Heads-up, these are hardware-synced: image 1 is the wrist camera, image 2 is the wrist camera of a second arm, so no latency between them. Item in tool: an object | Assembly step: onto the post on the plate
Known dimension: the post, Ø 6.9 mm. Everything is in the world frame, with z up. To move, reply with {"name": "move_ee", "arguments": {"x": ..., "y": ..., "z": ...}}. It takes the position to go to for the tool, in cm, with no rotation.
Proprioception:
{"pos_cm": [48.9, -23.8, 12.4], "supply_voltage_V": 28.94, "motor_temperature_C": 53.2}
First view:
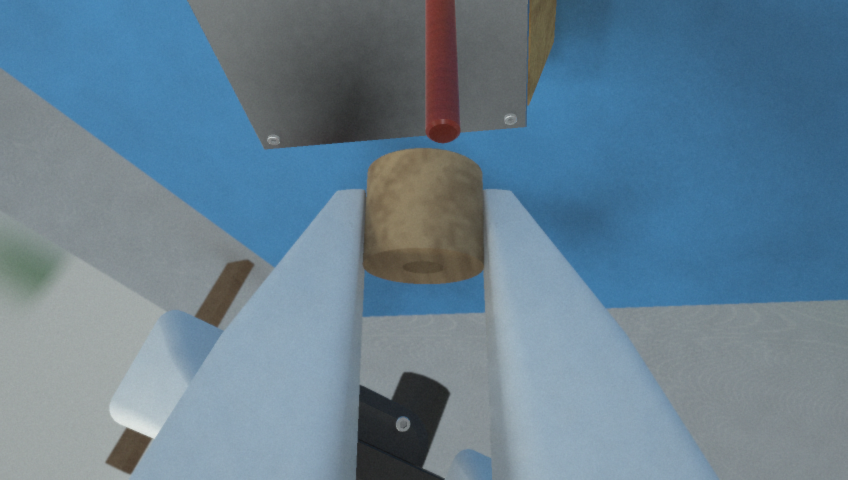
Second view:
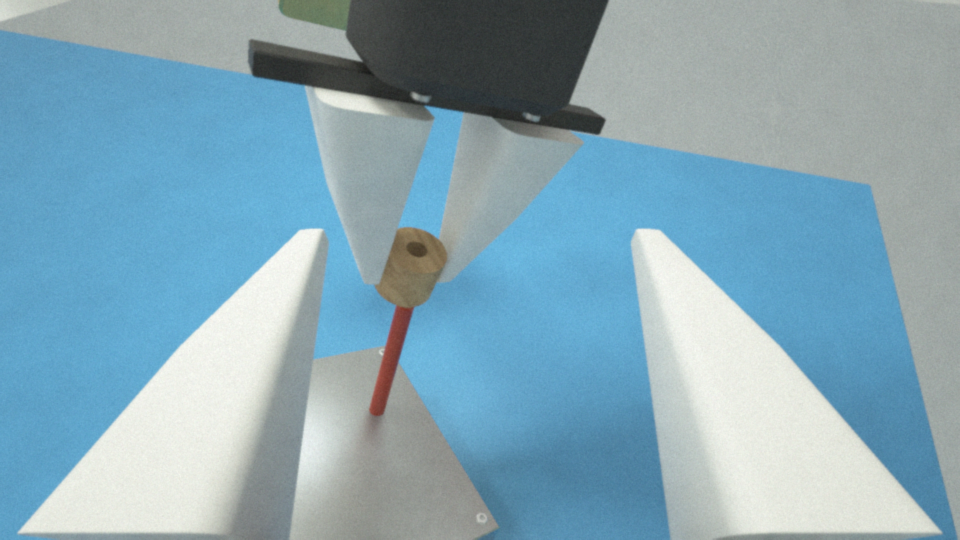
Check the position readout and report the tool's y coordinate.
-23.8 cm
